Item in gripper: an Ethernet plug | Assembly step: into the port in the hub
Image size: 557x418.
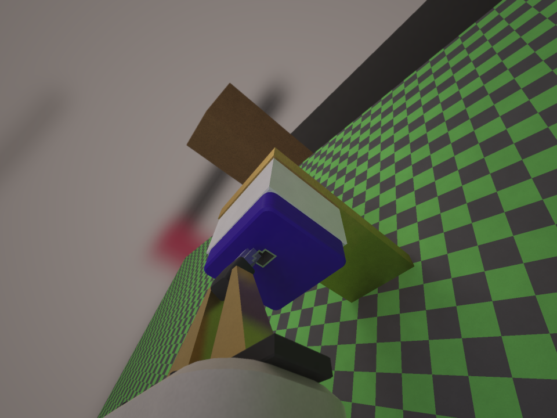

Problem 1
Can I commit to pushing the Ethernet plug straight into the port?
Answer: Not yet. Swing the Ethernet plug's back end 18.8° to the right and 10.5° away from the viewer, pivoting on its tip. Twist it 2.7° anticlockwise, as seen from its back end. Shift the Ethernet plug 8 mm to the right and 9 mm away from the viewer. Then slide it straight in.
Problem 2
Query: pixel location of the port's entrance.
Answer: (264, 258)
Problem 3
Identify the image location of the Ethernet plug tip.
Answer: (251, 256)
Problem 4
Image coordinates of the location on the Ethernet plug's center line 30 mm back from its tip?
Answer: (225, 286)
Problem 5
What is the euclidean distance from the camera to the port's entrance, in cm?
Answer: 17.3 cm
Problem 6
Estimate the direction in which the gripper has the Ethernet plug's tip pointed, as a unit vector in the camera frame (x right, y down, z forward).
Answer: [0.34, -0.35, 0.87]
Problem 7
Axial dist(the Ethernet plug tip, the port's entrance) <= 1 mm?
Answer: No
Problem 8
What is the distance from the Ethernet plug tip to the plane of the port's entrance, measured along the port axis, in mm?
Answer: 9 mm
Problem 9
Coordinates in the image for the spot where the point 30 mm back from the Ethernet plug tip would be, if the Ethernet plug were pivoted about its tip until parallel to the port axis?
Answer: (243, 299)
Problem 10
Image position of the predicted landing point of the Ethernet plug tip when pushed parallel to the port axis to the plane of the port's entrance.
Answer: (253, 246)
